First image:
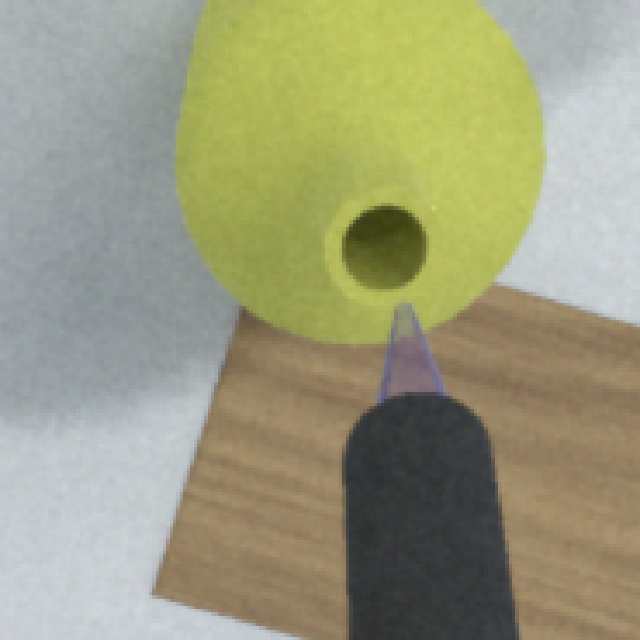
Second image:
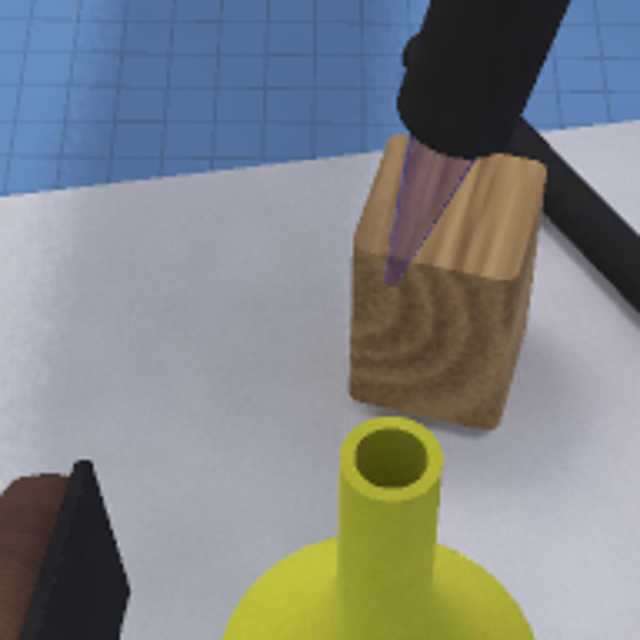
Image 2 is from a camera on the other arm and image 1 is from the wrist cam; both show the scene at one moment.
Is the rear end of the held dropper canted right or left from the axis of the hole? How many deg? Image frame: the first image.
left, 1°
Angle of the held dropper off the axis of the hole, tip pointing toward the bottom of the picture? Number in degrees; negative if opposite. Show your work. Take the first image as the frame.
Tip at (404, 309)
30 mm back along its center line: (423, 533)
If it were straight, that would be at (440, 432)
The difference has a component of 104.2 px toward the bottom of the picture
At about 17.02 px/mm, that's 104.2 / 17.02 = 6.1 mm
Its rear end leans asin(6.1 / 30) = 12° that way, so its tip points toward the top of the picture
Answer: -12
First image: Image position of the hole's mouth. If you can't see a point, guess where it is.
(384, 248)
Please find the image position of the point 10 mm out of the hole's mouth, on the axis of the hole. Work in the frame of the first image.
(392, 275)
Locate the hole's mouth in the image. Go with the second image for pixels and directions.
(391, 458)
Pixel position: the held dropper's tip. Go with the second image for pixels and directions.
(390, 280)
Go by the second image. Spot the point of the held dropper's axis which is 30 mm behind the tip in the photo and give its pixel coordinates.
(488, 29)
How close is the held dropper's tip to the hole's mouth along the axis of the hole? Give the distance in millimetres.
24.7 mm
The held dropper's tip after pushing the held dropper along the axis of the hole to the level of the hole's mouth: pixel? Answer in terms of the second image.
(381, 457)
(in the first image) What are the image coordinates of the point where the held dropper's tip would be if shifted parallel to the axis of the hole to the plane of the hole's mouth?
(383, 237)
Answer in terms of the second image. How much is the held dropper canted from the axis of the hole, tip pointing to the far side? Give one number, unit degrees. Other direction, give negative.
3
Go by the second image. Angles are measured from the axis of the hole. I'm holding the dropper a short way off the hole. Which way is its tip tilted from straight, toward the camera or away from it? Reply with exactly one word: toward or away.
away
